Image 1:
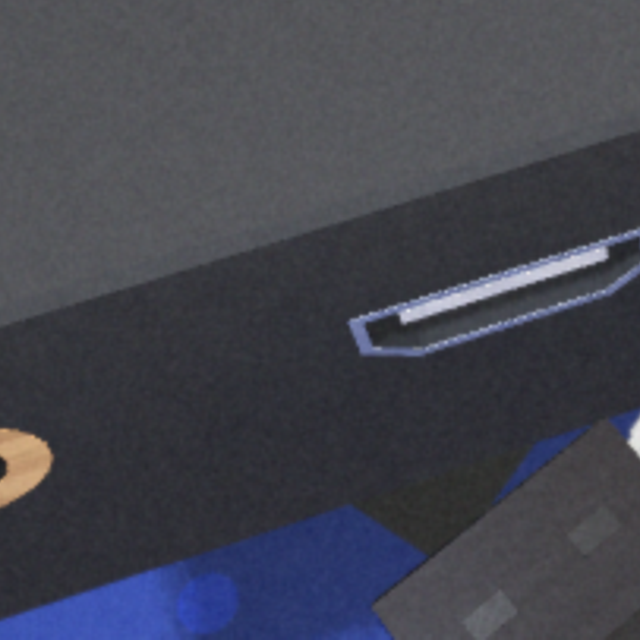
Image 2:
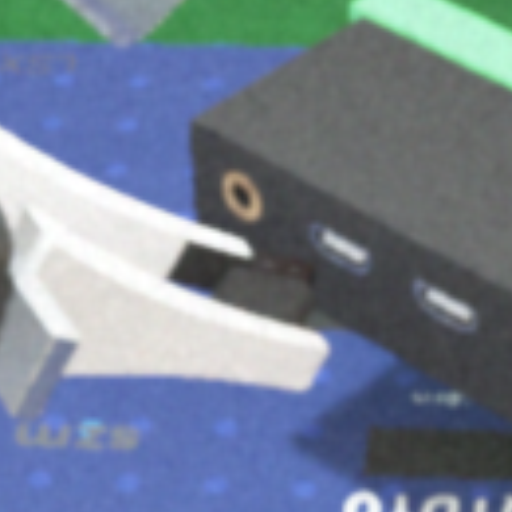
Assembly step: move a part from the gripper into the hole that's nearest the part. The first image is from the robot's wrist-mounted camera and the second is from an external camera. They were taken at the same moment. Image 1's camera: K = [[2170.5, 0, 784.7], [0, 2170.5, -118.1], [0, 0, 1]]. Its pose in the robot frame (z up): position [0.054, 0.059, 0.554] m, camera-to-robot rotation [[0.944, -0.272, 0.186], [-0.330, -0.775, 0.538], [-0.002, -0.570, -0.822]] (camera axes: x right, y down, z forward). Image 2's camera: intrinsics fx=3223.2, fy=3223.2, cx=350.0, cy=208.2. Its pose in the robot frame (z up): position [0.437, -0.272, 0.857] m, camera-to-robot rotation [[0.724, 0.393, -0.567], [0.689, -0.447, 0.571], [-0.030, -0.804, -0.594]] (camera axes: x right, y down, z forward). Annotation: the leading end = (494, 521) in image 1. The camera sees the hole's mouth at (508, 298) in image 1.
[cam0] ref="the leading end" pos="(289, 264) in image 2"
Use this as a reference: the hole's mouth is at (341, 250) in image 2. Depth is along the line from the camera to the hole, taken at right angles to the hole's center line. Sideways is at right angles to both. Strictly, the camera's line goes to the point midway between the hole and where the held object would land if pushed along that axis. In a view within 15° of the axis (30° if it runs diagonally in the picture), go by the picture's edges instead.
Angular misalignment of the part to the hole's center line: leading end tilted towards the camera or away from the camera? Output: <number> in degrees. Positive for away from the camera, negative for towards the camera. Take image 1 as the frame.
1
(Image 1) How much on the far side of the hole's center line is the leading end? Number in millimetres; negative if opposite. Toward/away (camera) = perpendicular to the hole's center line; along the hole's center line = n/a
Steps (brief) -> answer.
Image 1: leading end at (494, 521), hole at (508, 298)
Image 2: leading end at (289, 264), hole at (341, 250)
Let g be the gap along the axis, d the offset away from image 1's camera, and s the offset to the right in image 1
s ≈ -3.7 mm
In image 1 it looks 10.0 mm out along the axis: 0.91 g + 0.42 d + 0.01 s = 10.0
In image 2 it looks -3.6 mm across the axis (down is positive): 0.68 d + 0.73 s = -3.6
Solving: g = 11.6 mm, d = -1.3 mm
Final answer: -1.3
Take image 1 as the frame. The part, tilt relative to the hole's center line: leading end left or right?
Left
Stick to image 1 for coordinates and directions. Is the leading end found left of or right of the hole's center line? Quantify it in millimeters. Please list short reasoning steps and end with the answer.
Leading end at (494, 521), hole at (508, 298)
Gap along the axis ≈ 11.6 mm
Pushed straight in, it lands at (436, 311)
Its miss has a component of 73.3 px left
Scale that way ≈ 19.6 px/mm
Offset = 73.3 / 19.6 = 3.7 mm
Final answer: Left, 3.7 mm
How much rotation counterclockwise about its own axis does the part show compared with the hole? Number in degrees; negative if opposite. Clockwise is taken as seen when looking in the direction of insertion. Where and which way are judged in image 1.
0
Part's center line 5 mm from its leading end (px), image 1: (556, 599)
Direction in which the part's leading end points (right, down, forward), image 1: [-0.66, -0.61, 0.44]
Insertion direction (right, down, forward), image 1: [-0.33, -0.78, 0.54]
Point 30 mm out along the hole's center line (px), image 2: (239, 317)
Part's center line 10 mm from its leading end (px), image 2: (270, 291)
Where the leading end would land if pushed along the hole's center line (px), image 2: (328, 238)
